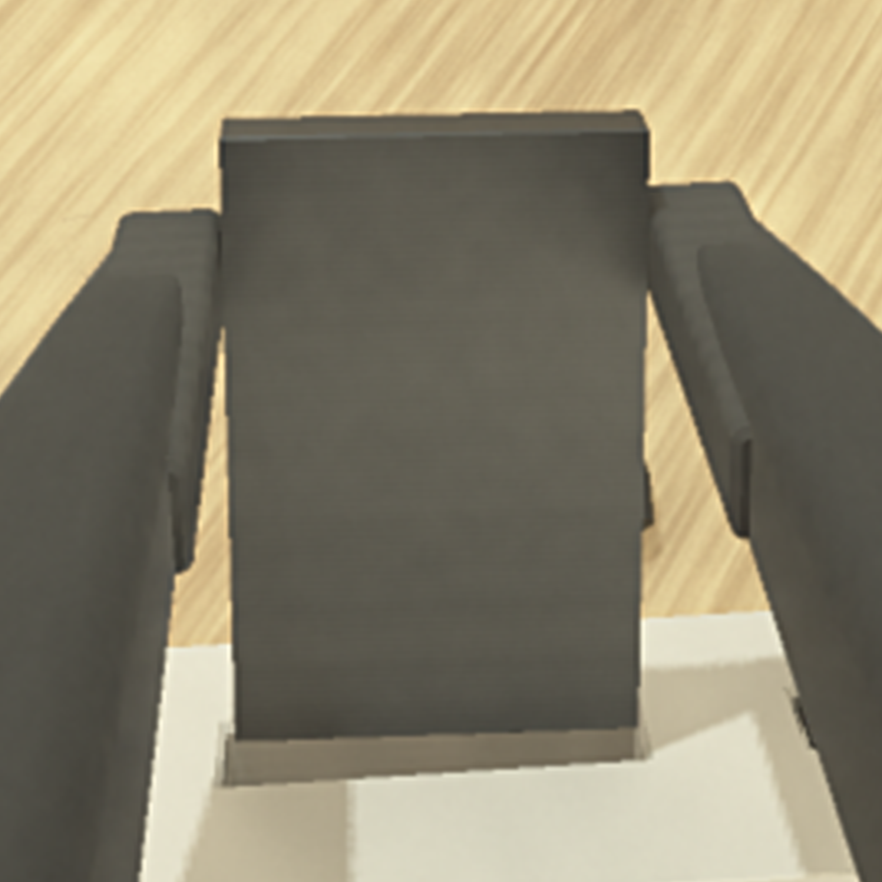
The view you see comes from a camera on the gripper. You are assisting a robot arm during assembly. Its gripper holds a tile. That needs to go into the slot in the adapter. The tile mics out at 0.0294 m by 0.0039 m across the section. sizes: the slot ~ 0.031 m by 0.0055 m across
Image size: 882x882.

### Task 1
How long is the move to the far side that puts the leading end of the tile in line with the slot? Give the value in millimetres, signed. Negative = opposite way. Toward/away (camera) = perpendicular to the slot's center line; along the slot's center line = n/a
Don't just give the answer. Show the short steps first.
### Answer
Tip at [436, 718], slot at [432, 740]
Gap along the axis ≈ 2.7 mm
Pushed straight in, it lands at [437, 749]
Its miss has a component of 9.2 px to the near side
Scale that way ≈ 9.93 px/mm
Offset = 9.2 / 9.93 = 0.9 mm
Final answer: 0.9
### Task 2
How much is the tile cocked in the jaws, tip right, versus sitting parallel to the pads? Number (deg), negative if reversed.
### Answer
-2
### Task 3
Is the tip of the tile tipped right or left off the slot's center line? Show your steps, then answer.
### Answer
Tip at [436, 718]
30 mm back along its center line: [434, 340]
If it were straight, that would be at [421, 349]
The difference has a component of 13.6 px right
At about 14.23 px/mm, that's 13.6 / 14.23 = 1.0 mm
Its tail end leans asin(1.0 / 30) = 2° that way, so its tip points left
Final answer: left
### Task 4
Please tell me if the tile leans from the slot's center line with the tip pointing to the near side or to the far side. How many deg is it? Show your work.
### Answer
Tip at [436, 718]
30 mm back along its center line: [434, 340]
If it were straight, that would be at [421, 349]
The difference has a component of 8.1 px to the far side
At about 7.39 px/mm, that's 8.1 / 7.39 = 1.1 mm
Its tail end leans asin(1.1 / 30) = 2° that way, so its tip points to the near side
Final answer: near side, 2°
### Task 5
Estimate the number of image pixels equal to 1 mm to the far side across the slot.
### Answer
9.9
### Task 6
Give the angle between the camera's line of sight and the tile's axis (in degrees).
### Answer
52°
